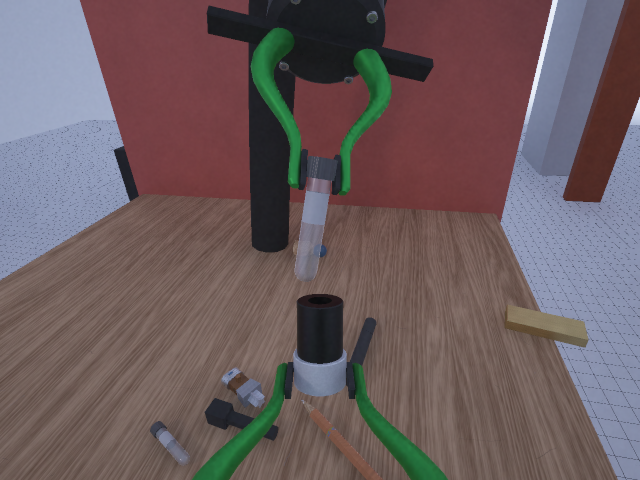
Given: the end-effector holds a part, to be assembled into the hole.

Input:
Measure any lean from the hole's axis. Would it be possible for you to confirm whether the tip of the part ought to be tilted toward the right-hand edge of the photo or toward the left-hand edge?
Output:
It ought to be tilted toward the right-hand edge.
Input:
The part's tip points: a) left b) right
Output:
a
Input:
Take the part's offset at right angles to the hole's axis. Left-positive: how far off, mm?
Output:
6.4 mm
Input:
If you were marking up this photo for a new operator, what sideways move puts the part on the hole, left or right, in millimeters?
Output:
Right, 6.4 mm
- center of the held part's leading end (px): [304, 281]
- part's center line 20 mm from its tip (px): [311, 232]
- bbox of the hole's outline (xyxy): [308, 296, 331, 304]
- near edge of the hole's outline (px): [320, 304]
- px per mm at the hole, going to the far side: 0.8
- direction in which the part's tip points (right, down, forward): [-0.15, 0.98, 0.16]
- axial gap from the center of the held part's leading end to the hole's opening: 8.0 mm
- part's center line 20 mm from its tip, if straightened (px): [303, 231]
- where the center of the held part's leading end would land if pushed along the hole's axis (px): [304, 300]
